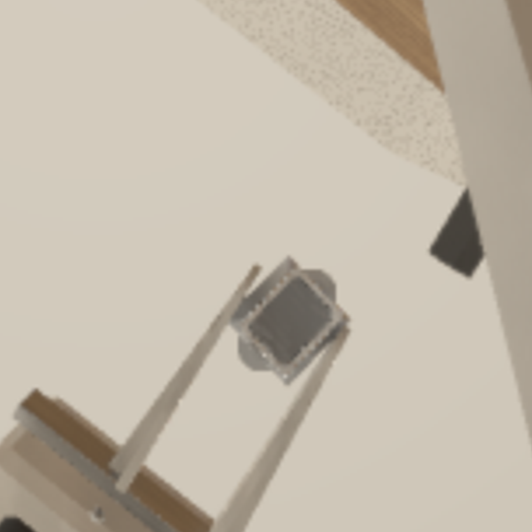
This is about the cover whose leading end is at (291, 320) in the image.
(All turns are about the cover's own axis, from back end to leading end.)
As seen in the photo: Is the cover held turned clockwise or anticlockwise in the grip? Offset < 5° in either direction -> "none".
Clockwise
